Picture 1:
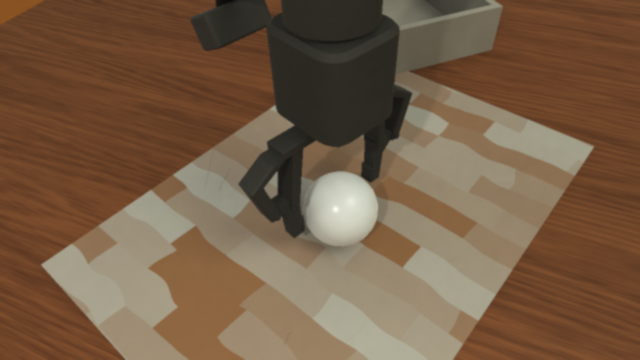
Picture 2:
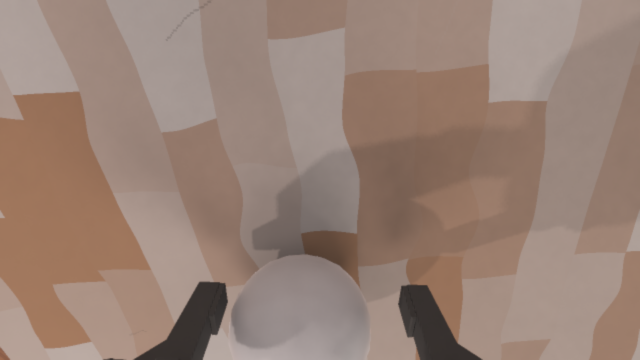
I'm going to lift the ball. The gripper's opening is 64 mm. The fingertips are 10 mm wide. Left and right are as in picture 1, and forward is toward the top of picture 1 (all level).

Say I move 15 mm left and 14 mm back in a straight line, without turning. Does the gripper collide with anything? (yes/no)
yes
